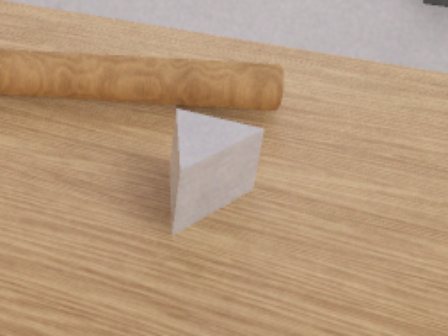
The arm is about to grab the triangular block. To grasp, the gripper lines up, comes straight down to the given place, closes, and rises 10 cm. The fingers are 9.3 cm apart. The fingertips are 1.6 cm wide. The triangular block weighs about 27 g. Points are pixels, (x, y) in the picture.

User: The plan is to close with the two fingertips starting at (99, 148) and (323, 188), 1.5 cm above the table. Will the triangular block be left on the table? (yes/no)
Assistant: no
